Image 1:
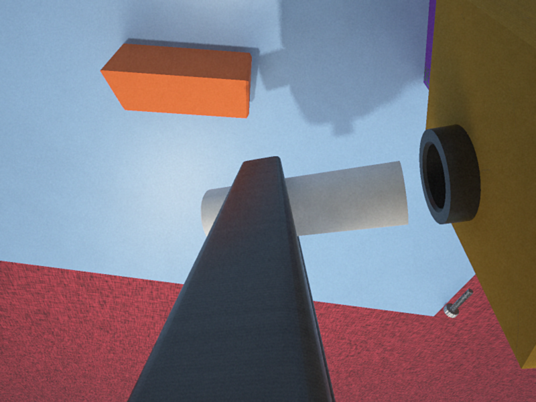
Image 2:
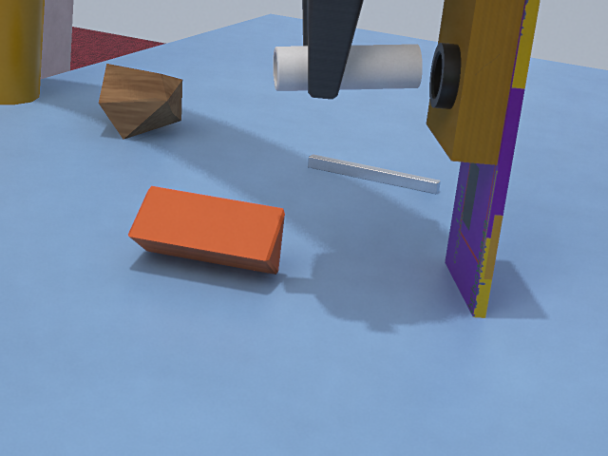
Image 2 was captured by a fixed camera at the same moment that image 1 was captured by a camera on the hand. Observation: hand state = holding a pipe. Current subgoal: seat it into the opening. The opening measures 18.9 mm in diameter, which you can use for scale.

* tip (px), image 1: [403, 192]
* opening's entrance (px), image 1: [433, 177]
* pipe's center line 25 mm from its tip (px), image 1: [317, 203]
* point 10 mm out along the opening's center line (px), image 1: [397, 182]
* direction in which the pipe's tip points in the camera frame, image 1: [0.95, -0.13, -0.27]
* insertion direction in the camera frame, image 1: [0.98, -0.14, -0.15]
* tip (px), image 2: [417, 66]
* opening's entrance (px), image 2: [436, 75]
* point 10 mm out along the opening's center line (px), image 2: [413, 73]
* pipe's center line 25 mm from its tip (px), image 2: [359, 67]
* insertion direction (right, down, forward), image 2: [0.99, 0.08, 0.10]
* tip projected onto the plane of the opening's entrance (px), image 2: [438, 68]
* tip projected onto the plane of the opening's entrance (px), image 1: [436, 187]
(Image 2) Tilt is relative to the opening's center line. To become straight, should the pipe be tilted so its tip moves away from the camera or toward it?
It should be tilted so its tip moves toward the camera.
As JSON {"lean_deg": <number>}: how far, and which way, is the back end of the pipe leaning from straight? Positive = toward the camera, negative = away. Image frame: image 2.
{"lean_deg": 3}
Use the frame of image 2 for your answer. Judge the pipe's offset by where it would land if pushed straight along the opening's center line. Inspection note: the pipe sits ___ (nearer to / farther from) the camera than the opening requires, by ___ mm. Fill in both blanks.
Nearer to, 1.9 mm
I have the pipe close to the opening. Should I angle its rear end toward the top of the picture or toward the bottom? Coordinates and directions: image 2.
Top
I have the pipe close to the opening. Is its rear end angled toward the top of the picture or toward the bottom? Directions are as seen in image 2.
Bottom
